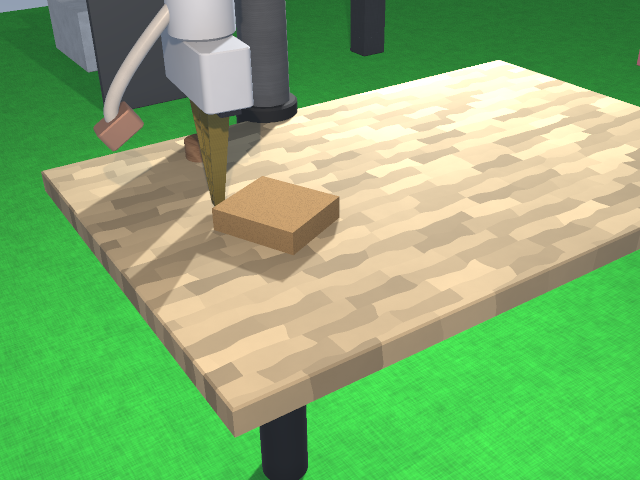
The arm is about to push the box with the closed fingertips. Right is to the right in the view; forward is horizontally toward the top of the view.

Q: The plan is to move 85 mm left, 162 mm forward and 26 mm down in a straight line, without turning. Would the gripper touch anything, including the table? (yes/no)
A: yes
